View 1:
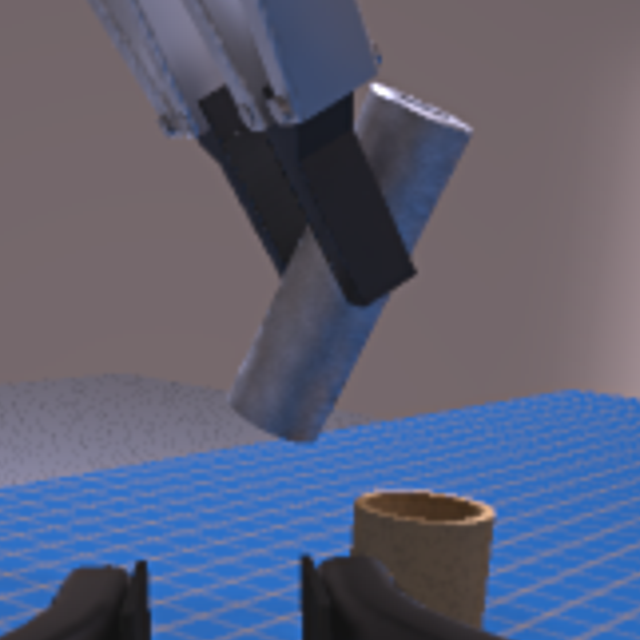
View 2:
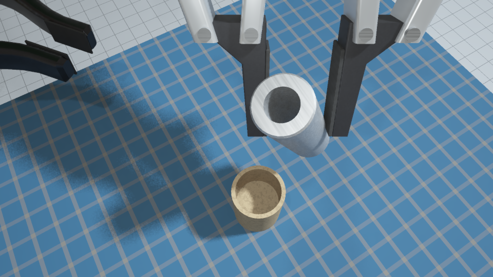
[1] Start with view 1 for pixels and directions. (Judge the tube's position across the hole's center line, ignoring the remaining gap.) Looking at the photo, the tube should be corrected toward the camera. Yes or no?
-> Yes
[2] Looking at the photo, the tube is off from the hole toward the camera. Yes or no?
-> No
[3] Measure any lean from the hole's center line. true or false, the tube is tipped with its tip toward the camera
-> false
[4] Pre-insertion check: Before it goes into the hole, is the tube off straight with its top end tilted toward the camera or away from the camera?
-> Its top end is tilted 9° toward the camera.
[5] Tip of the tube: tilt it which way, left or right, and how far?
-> 22° to the right
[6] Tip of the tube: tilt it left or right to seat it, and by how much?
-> Right by 22°
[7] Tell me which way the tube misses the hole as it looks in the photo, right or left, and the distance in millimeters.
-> Left, 32.0 millimeters
